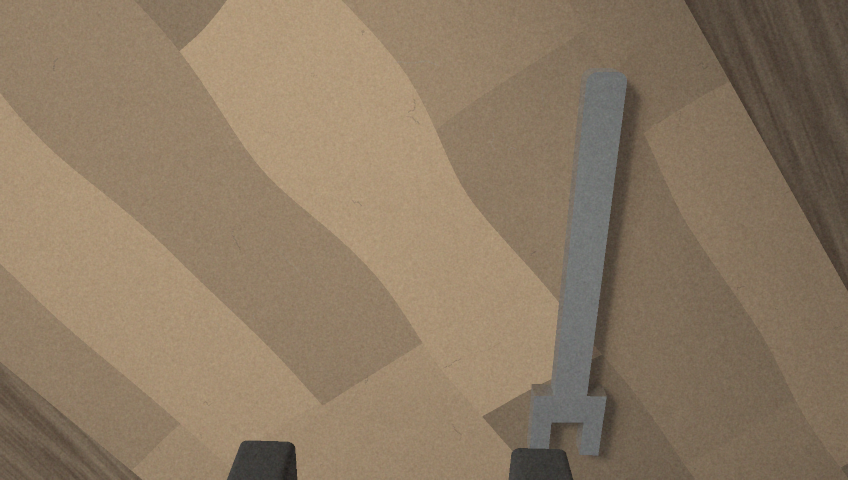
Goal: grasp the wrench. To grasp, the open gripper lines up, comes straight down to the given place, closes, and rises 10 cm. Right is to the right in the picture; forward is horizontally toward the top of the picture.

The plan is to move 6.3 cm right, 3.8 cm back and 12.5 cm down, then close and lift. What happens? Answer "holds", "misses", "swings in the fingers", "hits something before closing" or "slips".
holds

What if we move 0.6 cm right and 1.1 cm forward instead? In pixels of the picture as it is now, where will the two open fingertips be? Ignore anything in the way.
(326, 422) and (545, 428)

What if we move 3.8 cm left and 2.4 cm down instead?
(145, 390) and (325, 395)
